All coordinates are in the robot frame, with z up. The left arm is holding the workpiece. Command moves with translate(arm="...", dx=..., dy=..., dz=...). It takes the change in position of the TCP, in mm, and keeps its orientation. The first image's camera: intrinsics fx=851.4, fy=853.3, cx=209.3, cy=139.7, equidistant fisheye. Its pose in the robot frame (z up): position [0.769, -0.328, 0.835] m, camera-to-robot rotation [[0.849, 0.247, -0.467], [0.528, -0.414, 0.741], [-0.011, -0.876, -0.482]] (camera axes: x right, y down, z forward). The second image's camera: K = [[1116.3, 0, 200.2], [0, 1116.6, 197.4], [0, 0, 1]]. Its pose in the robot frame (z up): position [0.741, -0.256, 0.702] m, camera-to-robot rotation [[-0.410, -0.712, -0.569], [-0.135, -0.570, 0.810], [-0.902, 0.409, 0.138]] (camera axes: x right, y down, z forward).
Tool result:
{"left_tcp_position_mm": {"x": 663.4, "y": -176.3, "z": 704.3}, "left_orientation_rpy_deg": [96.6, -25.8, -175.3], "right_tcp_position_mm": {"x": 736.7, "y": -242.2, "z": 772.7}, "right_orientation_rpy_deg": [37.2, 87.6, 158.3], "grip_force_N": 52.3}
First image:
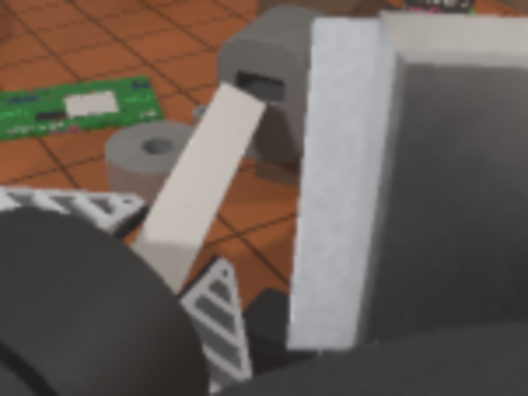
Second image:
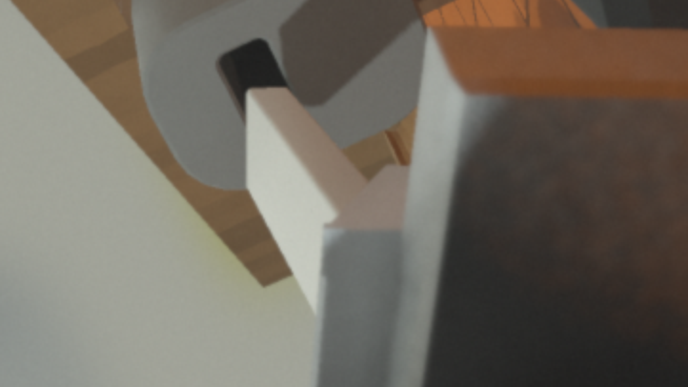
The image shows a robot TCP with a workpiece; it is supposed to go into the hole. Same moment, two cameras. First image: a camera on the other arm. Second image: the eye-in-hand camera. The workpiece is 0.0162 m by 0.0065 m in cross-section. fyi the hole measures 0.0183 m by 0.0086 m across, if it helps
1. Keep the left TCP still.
translate(arm="left", dx=0.0, dy=0.0, dz=0.0)
